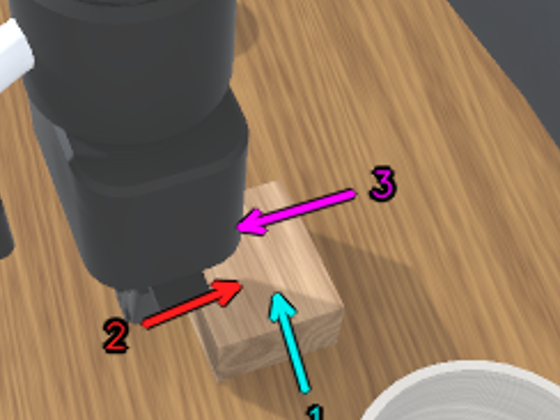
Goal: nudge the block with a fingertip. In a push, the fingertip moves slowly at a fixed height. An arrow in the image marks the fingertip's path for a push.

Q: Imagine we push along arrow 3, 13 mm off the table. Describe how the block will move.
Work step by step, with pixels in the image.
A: The push goes from (351, 193) to (242, 227).
In the image, it goes mostly left.
The center of mass is at (249, 279).
The push's line passes above the center of mass.
Pushing left, above the center of mass, turns it counterclockwise.
Answer: It slides, and turns counterclockwise by about 25° (seen from above).
